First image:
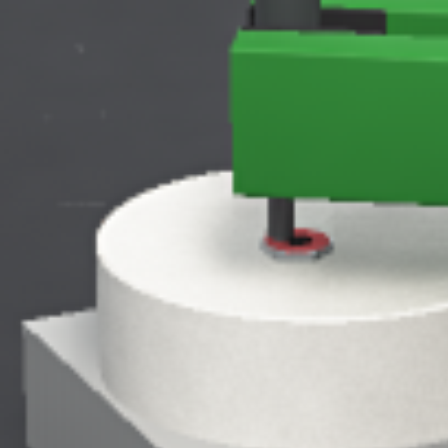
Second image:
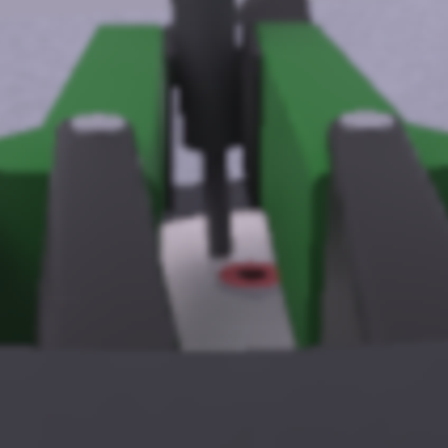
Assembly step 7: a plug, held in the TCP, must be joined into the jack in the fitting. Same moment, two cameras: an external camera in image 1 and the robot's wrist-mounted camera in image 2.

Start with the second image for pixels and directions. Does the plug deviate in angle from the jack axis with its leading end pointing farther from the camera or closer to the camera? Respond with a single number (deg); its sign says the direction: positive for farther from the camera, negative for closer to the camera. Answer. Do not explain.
2.5
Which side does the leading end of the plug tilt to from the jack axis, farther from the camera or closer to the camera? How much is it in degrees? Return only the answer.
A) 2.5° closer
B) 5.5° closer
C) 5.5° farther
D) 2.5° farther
D
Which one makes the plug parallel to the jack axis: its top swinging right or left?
Right
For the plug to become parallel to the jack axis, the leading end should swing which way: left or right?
Left
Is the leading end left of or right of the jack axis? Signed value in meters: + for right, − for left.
-0.0045
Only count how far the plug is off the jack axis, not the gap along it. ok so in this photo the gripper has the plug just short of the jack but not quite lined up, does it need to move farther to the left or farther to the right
farther to the right
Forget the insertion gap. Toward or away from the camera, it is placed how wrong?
Too far away from the camera
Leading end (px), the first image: [280, 237]
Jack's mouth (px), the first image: [297, 240]
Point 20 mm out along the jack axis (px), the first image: [297, 112]
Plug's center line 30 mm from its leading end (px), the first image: [286, 46]
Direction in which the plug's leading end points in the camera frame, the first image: [-0.08, 0.90, 0.43]
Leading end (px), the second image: [220, 256]
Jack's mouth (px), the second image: [251, 274]
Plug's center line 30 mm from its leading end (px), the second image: [207, 61]
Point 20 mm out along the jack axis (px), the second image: [254, 144]
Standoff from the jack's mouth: 0.0020 m
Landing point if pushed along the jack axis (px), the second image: [220, 269]
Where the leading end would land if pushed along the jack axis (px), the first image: [280, 250]
